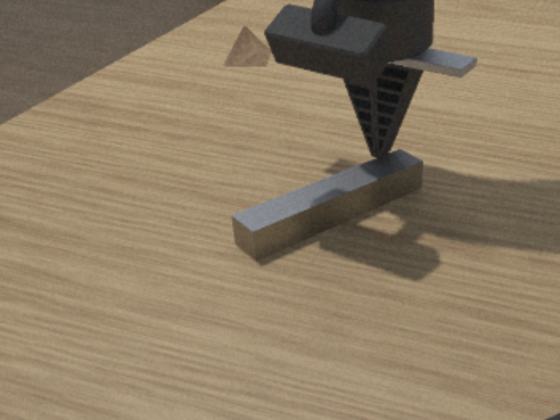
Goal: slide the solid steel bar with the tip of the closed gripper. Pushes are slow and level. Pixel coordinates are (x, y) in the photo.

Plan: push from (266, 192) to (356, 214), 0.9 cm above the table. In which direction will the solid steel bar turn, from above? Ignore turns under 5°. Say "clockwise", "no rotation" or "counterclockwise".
counterclockwise
